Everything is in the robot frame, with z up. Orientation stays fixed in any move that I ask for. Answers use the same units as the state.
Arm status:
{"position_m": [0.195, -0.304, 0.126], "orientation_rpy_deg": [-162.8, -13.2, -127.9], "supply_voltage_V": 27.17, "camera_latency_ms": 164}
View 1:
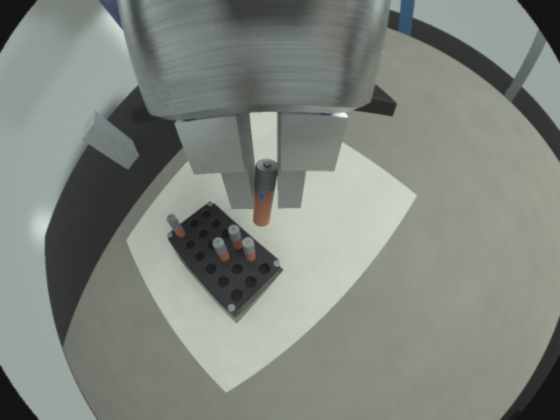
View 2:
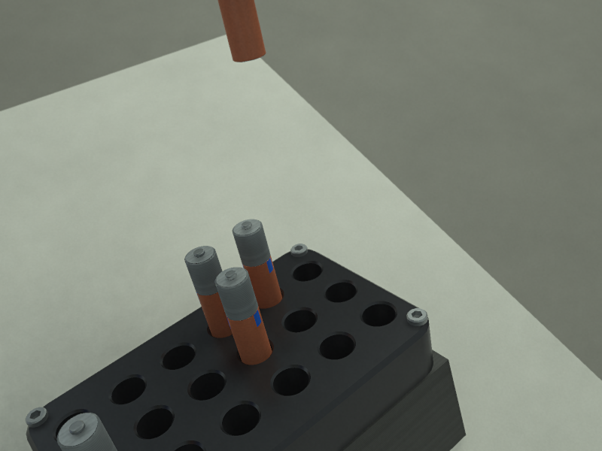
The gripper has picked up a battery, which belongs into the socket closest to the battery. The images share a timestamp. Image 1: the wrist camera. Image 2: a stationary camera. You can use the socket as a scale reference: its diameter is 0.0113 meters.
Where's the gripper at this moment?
[0.195, -0.304, 0.126]
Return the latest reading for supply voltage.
27.17 V
